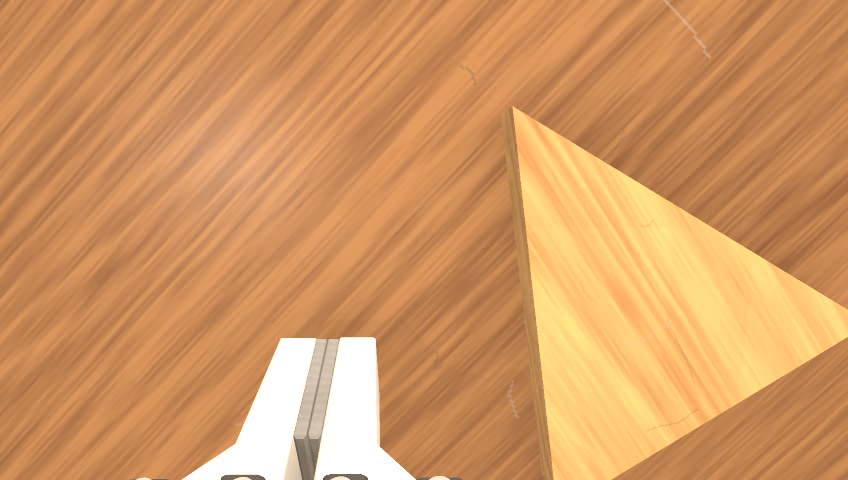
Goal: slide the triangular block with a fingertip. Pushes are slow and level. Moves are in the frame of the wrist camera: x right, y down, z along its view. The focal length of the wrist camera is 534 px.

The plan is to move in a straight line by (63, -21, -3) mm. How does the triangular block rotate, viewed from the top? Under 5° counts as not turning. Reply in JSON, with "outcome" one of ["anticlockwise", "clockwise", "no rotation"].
{"outcome": "clockwise"}
